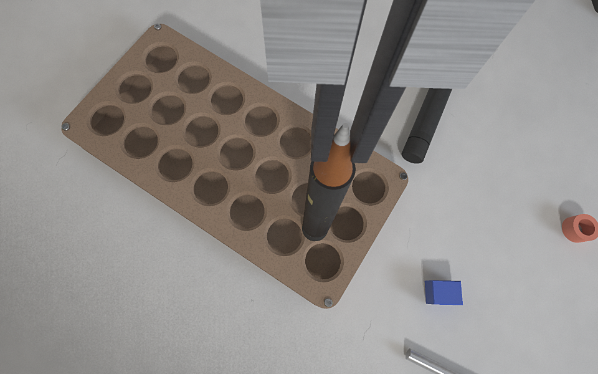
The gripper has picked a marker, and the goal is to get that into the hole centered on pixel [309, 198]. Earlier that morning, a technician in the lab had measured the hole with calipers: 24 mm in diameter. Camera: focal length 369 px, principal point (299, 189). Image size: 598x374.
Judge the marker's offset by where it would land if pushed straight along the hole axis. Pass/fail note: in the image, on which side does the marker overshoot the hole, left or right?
Right
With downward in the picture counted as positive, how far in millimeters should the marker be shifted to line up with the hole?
-21.7 mm
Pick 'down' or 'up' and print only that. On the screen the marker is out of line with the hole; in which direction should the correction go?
up
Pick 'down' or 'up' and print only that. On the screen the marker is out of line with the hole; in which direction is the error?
down
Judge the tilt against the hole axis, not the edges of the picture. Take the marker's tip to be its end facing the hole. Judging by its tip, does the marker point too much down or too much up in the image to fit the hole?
down
